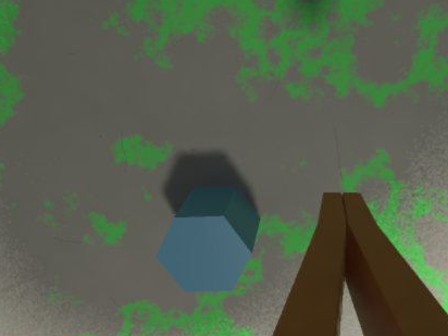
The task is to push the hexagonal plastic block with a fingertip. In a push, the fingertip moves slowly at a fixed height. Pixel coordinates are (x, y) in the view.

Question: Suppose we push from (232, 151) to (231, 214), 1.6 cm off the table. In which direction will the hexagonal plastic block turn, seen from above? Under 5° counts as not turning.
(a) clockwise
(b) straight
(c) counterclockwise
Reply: a
